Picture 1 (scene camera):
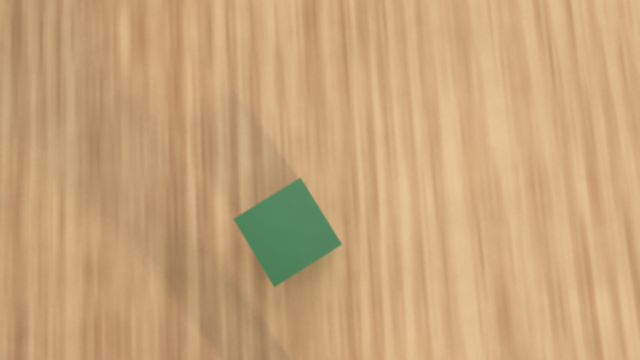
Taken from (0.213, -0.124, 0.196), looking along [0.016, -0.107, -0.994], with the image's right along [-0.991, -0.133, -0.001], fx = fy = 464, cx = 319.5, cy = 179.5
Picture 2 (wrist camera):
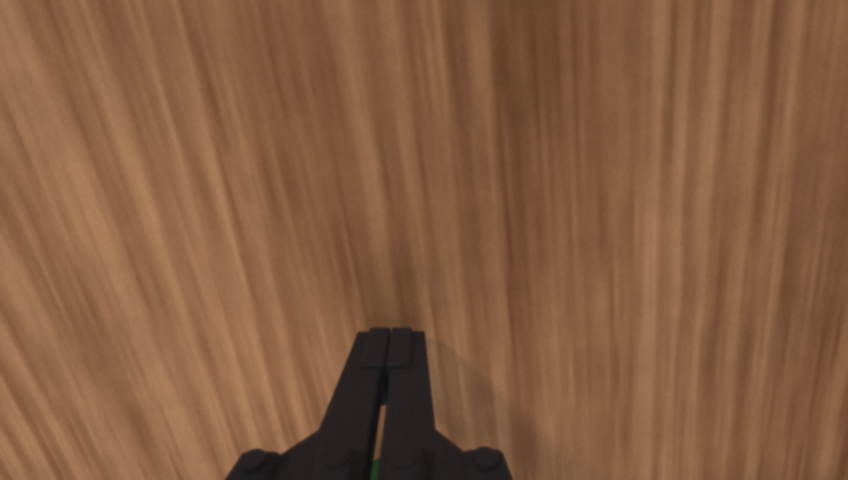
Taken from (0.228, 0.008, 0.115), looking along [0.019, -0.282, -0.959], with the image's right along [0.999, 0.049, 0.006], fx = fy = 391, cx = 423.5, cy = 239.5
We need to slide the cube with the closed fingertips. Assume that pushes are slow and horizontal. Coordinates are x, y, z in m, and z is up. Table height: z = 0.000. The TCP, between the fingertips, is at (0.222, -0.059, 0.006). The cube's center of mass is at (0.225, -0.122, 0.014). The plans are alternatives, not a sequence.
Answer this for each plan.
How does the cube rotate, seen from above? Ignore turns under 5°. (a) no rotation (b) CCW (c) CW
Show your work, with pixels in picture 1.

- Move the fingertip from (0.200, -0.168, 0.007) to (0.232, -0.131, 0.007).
Center of mass: (290, 231)
Path: (365, 127) to (276, 205)
Looking along the push, its line passes 0.012 m right of the center of mass.
Pushing on the right turns it counterclockwise.
Answer: b

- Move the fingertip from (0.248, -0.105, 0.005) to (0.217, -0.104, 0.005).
Center of mass: (290, 231)
Path: (227, 265) to (303, 277)
Looking along the push, its line passes 0.018 m right of the center of mass.
Pushing on the right turns it counterclockwise.
Answer: b

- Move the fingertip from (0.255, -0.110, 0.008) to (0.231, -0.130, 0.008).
Center of mass: (290, 231)
Path: (213, 250) to (278, 209)
Looking along the push, its line passes 0.010 m left of the center of mass.
Pushing on the left turns it clockwise.
Answer: c

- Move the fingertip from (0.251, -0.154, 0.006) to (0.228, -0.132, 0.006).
Center of mass: (290, 231)
Path: (239, 144) to (287, 206)
Looking along the push, its line passes 0.005 m left of the center of mass.
Pushing on the left turns it clockwise.
Answer: c

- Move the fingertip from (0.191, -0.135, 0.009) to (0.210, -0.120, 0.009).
Center of mass: (290, 231)
Path: (378, 210) to (326, 241)
Looking along the push, its line passes 0.011 m left of the center of mass.
Pushing on the left turns it clockwise.
Answer: c

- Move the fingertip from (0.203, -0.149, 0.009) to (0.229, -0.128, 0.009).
Center of mass: (290, 231)
Path: (352, 172) to (283, 214)
Looking along the push, its line passes 0.007 m right of the center of mass.
Pushing on the right turns it counterclockwise.
Answer: b
